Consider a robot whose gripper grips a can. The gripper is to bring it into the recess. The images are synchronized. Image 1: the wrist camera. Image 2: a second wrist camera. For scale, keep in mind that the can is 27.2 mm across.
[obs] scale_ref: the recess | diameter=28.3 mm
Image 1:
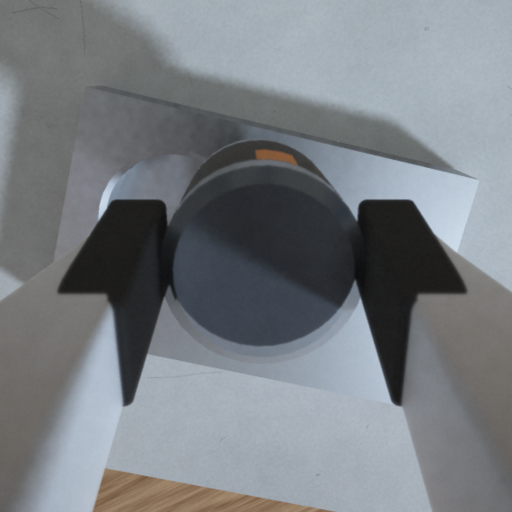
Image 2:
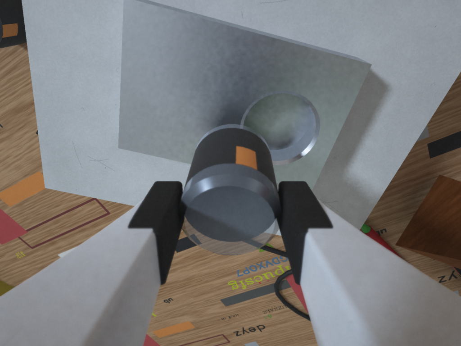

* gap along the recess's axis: 12.1 mm

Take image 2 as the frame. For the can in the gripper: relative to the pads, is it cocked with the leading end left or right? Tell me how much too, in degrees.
right, 2°
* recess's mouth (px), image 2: (279, 130)
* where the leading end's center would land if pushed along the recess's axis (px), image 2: (233, 142)
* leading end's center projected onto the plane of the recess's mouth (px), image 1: (256, 195)
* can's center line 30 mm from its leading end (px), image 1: (262, 258)
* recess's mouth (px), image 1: (172, 221)

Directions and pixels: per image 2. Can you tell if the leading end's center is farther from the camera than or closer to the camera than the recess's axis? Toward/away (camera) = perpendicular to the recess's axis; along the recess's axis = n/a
farther
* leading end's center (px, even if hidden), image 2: (232, 157)
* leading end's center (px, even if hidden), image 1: (257, 208)
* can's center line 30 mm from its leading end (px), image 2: (230, 208)
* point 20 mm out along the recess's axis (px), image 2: (286, 154)

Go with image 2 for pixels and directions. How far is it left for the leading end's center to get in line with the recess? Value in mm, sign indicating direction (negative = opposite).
-18.5

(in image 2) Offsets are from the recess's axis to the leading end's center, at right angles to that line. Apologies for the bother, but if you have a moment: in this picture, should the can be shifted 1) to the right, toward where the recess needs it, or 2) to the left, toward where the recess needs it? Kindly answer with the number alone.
1

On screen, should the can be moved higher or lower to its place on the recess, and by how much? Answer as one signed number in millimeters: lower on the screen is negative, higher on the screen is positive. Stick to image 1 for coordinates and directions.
-5.5 mm

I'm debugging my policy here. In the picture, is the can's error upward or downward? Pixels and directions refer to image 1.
Upward
